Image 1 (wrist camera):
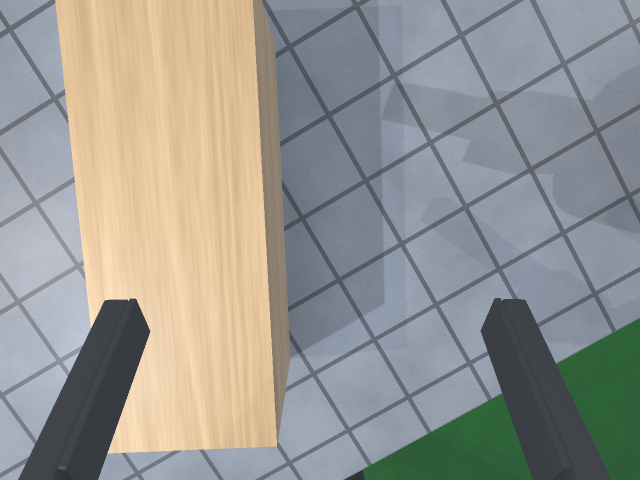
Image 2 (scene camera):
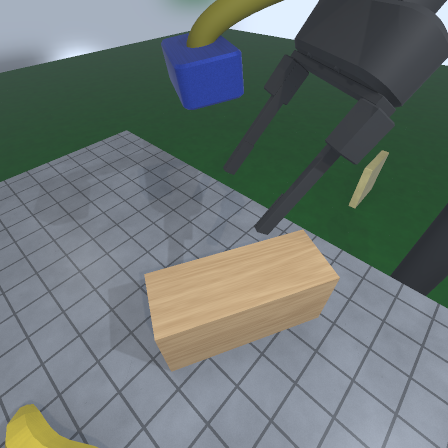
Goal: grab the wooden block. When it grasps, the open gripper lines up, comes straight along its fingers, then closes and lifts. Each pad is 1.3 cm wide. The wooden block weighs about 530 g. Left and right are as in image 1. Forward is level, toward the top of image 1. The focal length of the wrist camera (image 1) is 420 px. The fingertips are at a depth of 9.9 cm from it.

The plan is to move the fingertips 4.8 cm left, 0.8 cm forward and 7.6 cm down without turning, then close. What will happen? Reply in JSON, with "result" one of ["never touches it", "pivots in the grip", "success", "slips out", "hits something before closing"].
{"result": "success"}
